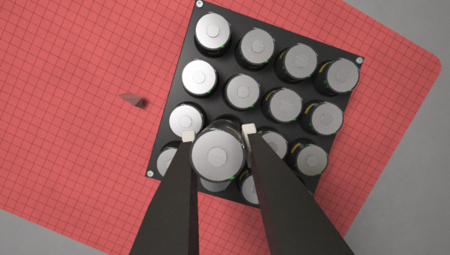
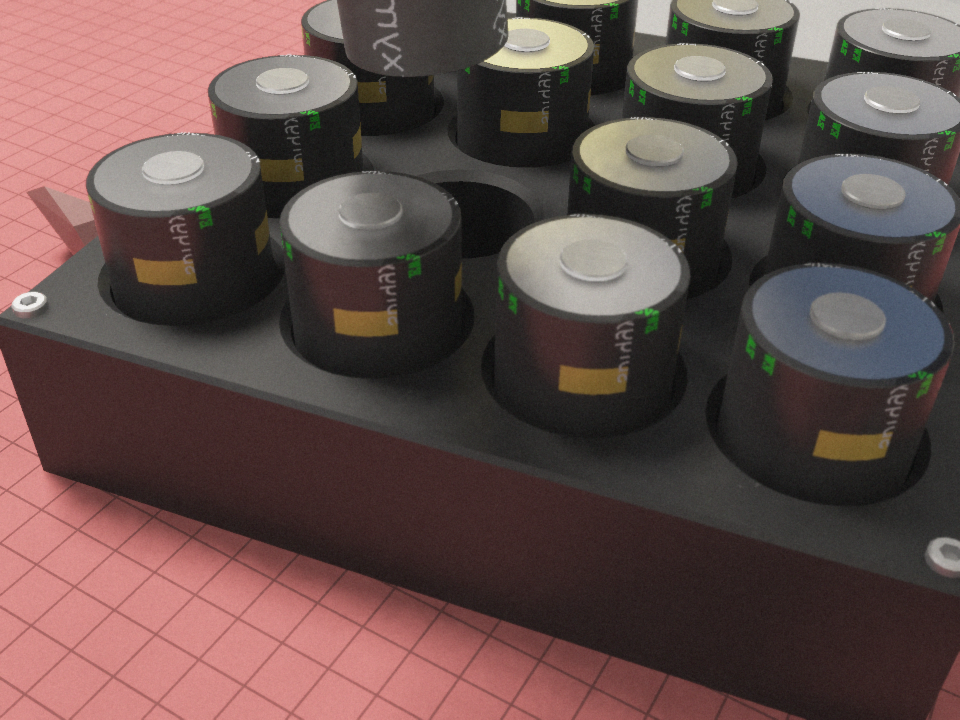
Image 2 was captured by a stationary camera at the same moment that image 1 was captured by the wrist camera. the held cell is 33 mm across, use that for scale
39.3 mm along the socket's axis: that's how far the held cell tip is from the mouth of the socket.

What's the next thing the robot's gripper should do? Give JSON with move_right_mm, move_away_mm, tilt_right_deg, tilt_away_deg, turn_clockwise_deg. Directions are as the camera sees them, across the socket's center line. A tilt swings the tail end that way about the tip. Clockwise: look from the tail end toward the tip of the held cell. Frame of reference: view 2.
{"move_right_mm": 6.3, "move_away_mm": -0.4, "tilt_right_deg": 5, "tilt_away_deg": 0, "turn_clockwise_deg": 0}
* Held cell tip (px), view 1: (223, 138)
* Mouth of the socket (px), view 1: (227, 131)
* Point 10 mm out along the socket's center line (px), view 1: (228, 133)
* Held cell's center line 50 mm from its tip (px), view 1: (218, 151)
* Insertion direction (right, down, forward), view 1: [-0.04, -0.11, 0.99]
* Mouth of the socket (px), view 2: (459, 211)
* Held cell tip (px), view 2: (427, 42)
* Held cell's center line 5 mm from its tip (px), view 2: (424, 18)
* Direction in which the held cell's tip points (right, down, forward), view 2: [0.08, 0.77, 0.64]
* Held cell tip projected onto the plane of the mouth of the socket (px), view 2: (431, 210)
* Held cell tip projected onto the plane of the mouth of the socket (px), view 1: (221, 132)
